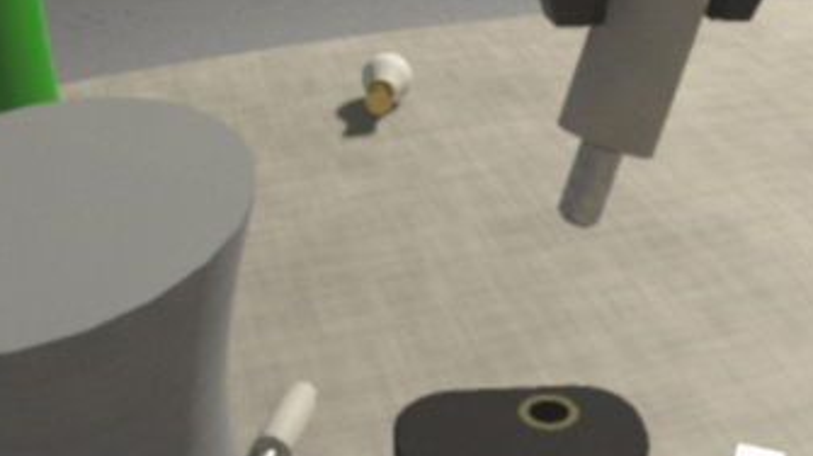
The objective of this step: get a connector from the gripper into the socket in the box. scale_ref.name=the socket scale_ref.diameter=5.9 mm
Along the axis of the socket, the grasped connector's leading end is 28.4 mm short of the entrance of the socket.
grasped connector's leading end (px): (575,221)
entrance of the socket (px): (548,411)
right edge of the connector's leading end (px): (590,226)
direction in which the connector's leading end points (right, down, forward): [-0.29, 0.90, 0.33]
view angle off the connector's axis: 76 degrees
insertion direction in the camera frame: [0.01, 0.90, 0.44]
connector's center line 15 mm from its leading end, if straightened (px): (581,106)
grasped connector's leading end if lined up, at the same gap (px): (558,223)
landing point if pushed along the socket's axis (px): (563,409)

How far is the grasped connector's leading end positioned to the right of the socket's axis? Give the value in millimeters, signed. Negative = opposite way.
2.1

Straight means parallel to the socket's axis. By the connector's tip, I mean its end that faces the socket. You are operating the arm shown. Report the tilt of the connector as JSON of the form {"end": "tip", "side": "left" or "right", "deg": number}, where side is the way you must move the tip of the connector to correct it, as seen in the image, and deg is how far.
{"end": "tip", "side": "right", "deg": 16}

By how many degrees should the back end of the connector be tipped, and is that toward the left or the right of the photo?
16°, toward the left.

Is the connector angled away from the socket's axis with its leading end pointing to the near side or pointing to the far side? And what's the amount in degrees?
8 degrees to the near side

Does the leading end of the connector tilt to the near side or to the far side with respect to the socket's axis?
near side
